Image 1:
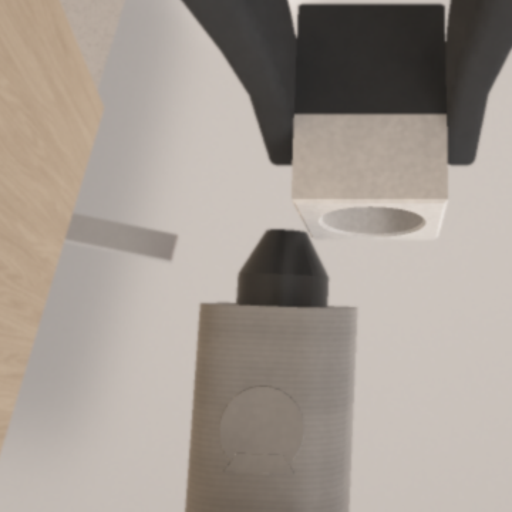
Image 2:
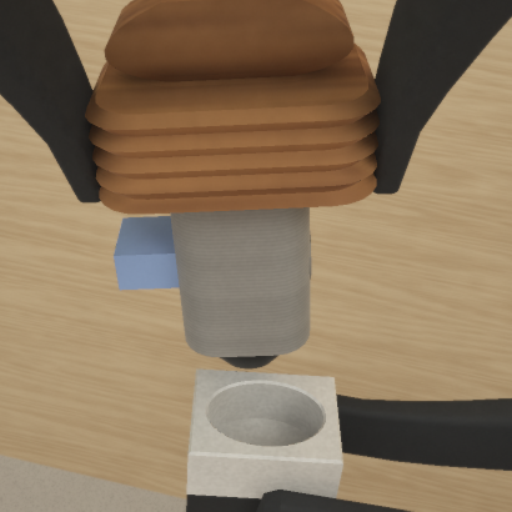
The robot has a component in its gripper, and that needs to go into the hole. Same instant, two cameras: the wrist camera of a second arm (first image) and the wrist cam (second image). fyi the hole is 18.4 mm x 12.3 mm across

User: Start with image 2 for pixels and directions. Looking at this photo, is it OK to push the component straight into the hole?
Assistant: Not yet. Swing the component's tail end 6.5° right, pivoting on its tip. Shift the component 3.5 mm right and 10.5 mm towards the camera. Then slide it straight in.
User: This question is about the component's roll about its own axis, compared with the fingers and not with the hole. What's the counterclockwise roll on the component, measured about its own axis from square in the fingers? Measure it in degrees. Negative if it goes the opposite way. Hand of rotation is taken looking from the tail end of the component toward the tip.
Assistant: 0.0
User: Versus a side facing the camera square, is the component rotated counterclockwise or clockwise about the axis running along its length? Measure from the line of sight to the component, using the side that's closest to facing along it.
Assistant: Clockwise
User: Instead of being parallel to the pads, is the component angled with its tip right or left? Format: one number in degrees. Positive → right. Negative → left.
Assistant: 0.8
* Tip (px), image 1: (286, 231)
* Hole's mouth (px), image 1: (372, 223)
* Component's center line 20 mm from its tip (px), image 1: (277, 396)
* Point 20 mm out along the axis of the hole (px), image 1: (371, 393)
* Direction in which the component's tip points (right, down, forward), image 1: [0.04, -0.99, 0.16]
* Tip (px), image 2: (249, 358)
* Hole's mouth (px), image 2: (265, 411)
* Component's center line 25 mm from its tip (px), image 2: (242, 237)
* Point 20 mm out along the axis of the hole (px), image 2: (276, 319)
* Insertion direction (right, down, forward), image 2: [-0.05, 0.83, 0.56]
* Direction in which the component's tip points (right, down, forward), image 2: [0.06, 0.85, 0.53]
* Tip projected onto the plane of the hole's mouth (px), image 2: (249, 360)
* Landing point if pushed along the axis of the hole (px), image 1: (286, 227)
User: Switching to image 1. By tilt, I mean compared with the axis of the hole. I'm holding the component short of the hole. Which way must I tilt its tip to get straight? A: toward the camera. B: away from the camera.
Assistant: B
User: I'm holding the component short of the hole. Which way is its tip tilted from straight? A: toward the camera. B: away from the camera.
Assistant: A
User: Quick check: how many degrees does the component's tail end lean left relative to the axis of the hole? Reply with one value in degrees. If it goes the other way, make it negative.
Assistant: 1.5
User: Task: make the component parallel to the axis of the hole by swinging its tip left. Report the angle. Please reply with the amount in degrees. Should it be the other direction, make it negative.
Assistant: 1.5
